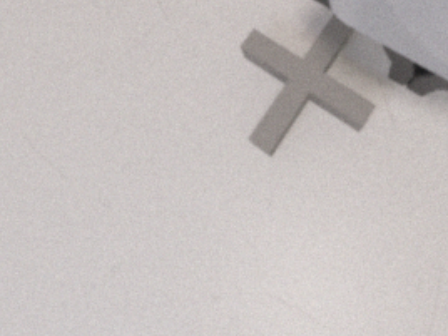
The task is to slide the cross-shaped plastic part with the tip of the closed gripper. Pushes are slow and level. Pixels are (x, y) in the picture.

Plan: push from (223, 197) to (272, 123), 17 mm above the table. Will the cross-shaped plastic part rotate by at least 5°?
No.

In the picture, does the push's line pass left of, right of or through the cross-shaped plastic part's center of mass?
Through it

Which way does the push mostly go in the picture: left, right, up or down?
up
